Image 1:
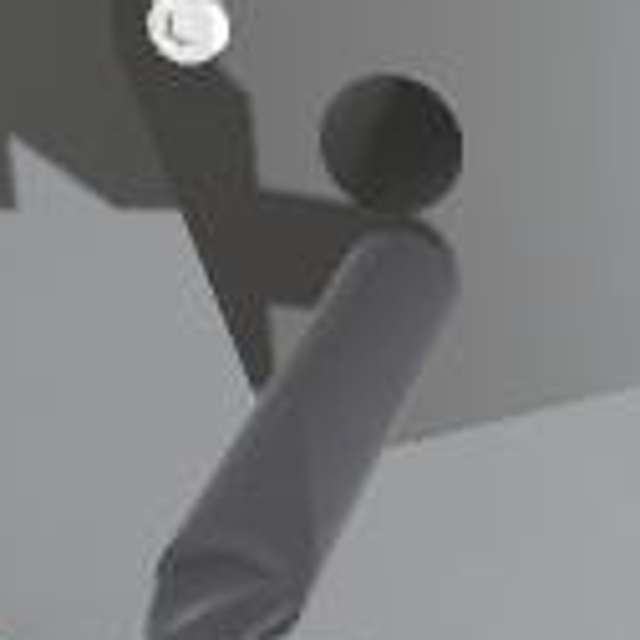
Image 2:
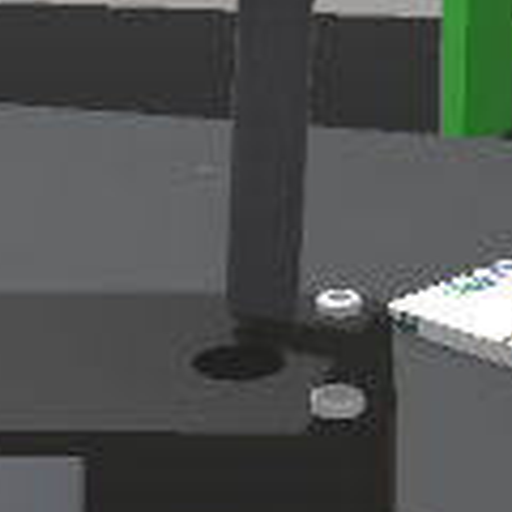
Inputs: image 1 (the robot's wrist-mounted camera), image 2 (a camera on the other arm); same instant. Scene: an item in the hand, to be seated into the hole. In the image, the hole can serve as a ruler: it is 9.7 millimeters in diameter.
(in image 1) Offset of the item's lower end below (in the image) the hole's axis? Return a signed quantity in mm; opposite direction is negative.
8.8
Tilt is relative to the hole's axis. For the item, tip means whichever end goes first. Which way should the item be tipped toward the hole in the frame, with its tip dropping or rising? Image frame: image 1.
dropping
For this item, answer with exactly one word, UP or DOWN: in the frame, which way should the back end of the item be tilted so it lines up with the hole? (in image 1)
UP
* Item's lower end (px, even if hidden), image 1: (405, 278)
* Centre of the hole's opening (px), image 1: (391, 145)
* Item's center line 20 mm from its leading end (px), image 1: (320, 428)
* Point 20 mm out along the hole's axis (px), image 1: (299, 224)
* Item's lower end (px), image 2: (261, 317)
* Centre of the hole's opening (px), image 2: (239, 361)
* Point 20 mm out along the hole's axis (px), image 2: (233, 169)
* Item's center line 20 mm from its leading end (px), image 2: (270, 127)
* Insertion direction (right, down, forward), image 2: [0.04, 0.94, 0.35]
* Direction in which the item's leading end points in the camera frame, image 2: [-0.03, 0.98, 0.19]
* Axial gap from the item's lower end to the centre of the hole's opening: 1.4 mm
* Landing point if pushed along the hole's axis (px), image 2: (261, 330)
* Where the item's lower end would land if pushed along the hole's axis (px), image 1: (410, 272)
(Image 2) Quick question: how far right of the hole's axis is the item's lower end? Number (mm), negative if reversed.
2.4
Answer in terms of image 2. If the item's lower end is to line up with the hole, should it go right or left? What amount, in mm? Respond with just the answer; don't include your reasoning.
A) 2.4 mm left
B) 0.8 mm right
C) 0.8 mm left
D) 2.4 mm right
A
